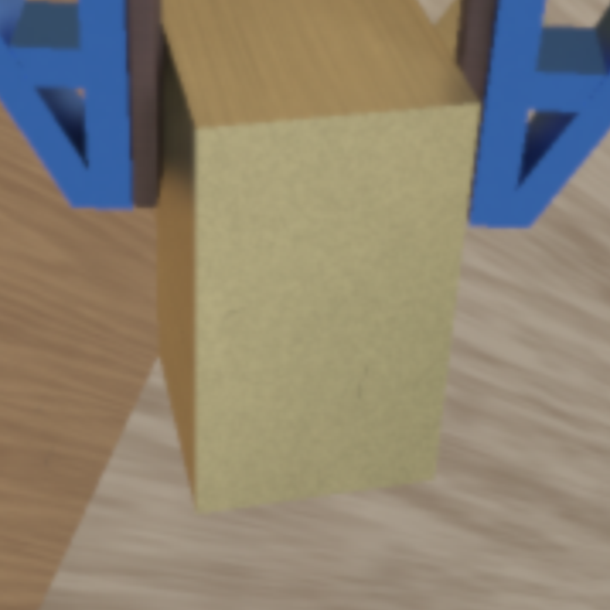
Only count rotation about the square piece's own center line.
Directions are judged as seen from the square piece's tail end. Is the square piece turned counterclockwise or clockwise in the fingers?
counterclockwise
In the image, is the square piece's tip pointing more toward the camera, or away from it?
away
